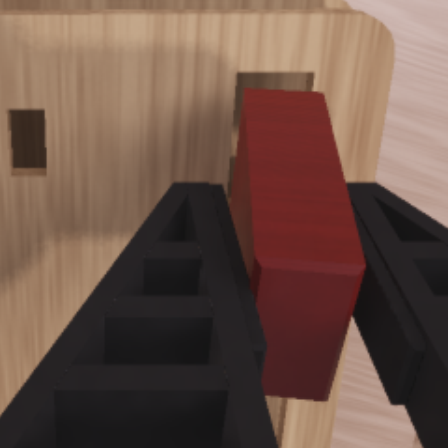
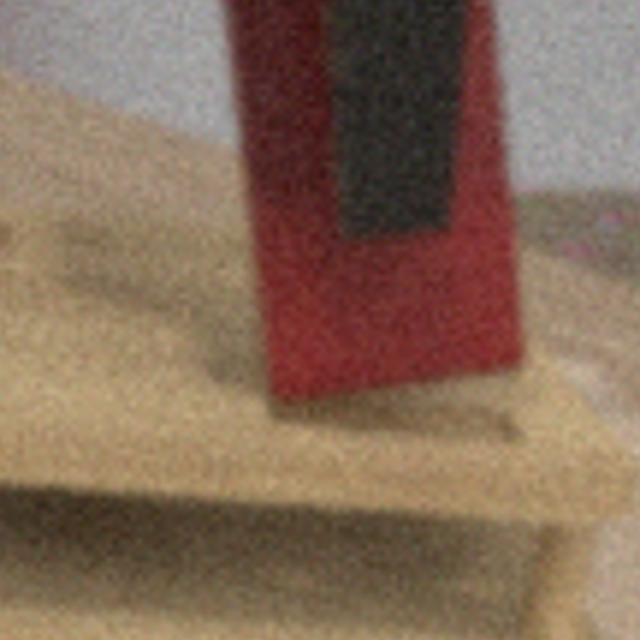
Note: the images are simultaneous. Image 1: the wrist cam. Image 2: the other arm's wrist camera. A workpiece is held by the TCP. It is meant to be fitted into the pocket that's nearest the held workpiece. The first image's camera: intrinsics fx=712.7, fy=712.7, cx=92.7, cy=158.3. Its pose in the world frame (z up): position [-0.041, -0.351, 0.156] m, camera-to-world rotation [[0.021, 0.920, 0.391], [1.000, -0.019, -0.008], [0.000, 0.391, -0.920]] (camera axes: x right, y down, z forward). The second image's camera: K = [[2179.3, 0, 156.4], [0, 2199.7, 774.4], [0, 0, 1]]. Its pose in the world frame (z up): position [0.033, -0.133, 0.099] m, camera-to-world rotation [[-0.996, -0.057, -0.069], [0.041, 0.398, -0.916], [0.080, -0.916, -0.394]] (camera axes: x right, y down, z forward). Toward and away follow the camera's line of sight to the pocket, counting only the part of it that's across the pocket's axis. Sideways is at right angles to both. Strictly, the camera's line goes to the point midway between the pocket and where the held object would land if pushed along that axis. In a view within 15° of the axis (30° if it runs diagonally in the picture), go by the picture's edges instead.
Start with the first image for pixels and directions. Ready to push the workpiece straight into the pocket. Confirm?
Not yet. Swing the workpiece's back end 13 degrees to the right and 6 degrees toward the viewer, pivoting on its tip. Then guide it straight in.
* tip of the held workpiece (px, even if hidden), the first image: (273, 150)
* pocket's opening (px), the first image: (268, 142)
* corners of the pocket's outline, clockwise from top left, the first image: (236, 72), (314, 72), (298, 207), (226, 207)
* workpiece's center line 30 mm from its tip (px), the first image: (289, 293)
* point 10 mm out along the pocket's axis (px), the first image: (284, 168)
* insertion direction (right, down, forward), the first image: [0.00, -0.39, 0.92]
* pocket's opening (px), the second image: (391, 416)
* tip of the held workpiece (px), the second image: (394, 383)
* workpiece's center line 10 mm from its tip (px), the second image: (382, 268)
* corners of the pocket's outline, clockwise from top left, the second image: (261, 391), (505, 409), (528, 442), (270, 423)
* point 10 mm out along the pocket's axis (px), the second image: (405, 303)
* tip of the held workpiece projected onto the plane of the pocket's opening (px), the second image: (390, 416)
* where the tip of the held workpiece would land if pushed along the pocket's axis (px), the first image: (268, 143)
